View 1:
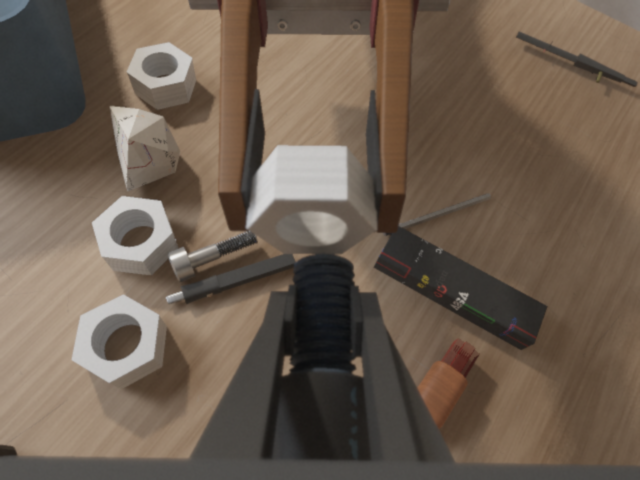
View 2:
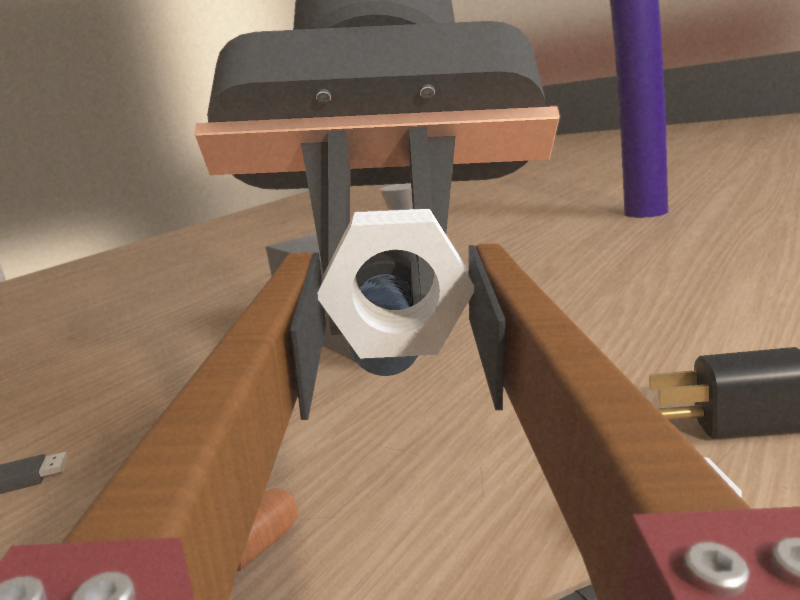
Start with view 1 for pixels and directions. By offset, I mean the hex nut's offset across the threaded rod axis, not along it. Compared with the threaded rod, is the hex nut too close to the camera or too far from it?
Too close
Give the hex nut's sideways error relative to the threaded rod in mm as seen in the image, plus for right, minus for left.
-3.9 mm
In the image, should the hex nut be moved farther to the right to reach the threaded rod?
Yes
